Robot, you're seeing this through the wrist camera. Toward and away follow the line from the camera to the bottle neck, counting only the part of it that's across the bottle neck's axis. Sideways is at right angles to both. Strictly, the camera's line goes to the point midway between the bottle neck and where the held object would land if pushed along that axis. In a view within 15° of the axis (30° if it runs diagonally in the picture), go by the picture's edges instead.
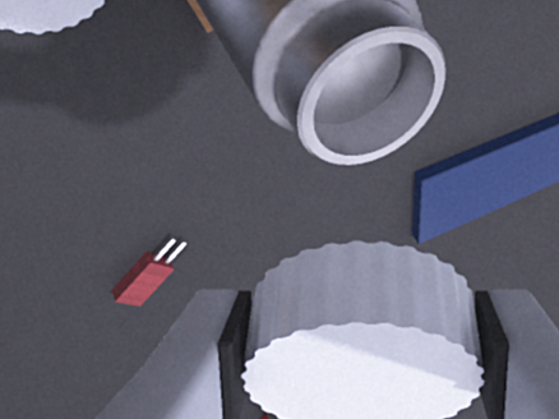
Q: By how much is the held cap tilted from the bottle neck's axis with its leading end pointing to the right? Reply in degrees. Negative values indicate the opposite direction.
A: 25

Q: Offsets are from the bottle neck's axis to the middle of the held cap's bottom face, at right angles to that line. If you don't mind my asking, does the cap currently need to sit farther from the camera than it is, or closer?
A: closer

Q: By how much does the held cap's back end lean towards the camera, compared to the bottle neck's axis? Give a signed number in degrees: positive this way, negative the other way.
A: 11

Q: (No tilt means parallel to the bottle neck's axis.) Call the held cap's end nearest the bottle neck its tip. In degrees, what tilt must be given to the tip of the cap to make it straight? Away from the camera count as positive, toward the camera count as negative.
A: -11°
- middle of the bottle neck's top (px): (376, 102)
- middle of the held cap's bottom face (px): (362, 308)
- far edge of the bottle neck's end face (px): (399, 146)
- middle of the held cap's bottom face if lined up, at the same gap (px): (459, 205)
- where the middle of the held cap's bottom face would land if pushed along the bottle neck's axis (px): (298, 196)
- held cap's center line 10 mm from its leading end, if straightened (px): (391, 357)
